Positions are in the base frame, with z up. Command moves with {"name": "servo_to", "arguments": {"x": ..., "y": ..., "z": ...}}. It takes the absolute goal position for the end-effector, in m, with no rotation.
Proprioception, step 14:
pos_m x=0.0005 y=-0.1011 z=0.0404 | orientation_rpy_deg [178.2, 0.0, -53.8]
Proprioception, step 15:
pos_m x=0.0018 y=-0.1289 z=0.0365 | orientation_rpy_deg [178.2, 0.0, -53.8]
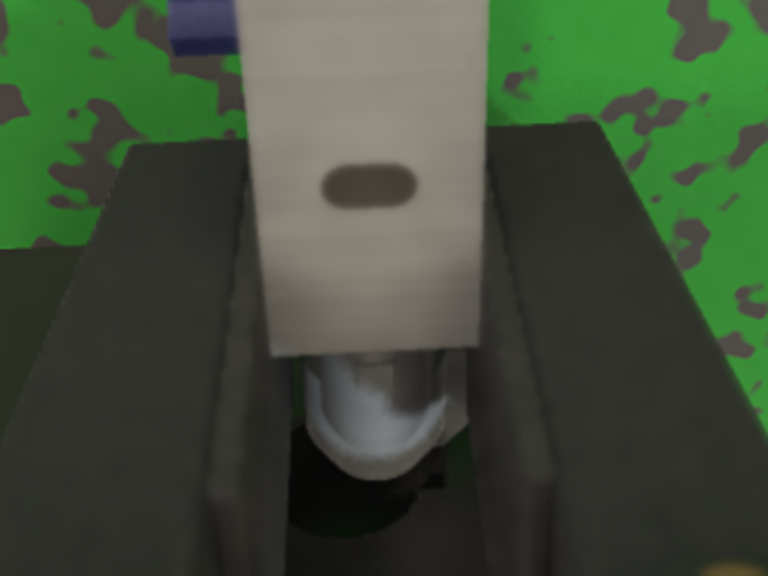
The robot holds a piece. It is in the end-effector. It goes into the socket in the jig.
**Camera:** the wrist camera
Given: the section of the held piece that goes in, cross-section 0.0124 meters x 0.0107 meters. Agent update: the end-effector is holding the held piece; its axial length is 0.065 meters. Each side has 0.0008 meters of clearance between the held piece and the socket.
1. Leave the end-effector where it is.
{"name": "servo_to", "arguments": {"x": 0.0018, "y": -0.1289, "z": 0.0365}}
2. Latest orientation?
[178.2, 0.0, -53.8]
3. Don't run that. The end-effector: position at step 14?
x=0.0005 y=-0.1011 z=0.0404
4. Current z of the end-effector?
0.0365 m
